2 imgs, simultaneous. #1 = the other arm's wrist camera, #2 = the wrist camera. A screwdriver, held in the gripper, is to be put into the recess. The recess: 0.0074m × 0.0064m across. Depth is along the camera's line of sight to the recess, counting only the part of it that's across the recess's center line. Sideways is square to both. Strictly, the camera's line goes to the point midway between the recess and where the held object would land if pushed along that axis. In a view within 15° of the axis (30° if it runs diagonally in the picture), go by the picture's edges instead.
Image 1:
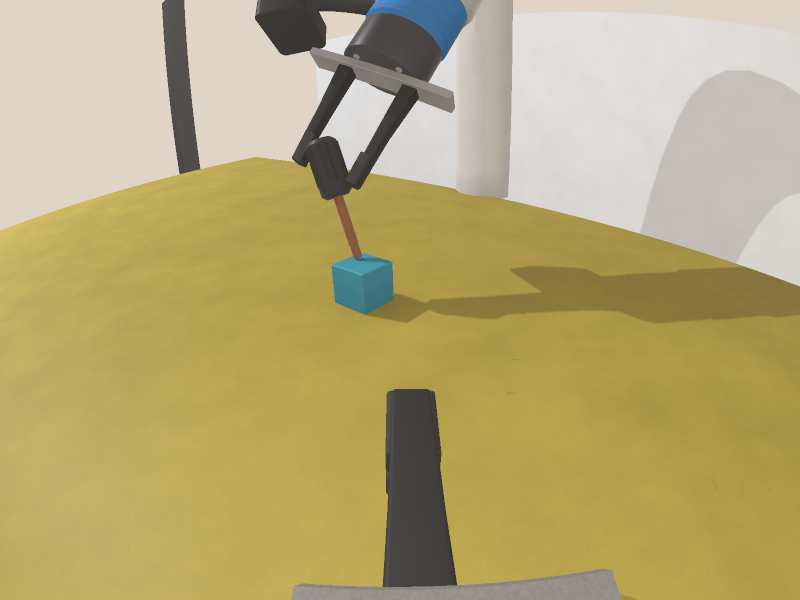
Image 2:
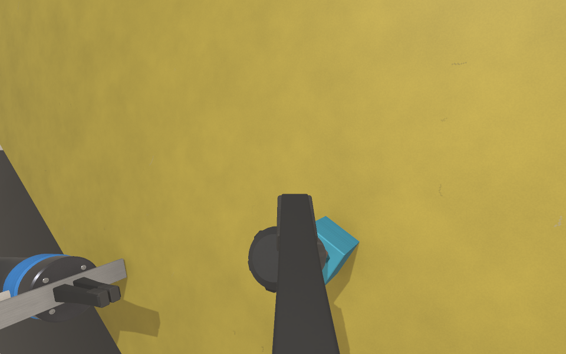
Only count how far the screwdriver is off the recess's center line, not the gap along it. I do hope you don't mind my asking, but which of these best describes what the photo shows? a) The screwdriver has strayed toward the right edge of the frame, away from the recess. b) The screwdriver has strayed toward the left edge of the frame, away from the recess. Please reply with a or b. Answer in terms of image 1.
b
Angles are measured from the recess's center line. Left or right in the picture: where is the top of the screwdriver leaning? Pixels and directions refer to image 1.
Left
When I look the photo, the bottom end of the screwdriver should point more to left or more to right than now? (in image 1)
left
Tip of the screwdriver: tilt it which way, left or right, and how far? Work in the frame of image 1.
14° to the left
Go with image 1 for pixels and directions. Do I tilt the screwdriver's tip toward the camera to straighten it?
No.
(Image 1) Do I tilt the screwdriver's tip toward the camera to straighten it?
No.
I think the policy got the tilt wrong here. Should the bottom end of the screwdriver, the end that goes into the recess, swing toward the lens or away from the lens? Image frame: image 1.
away
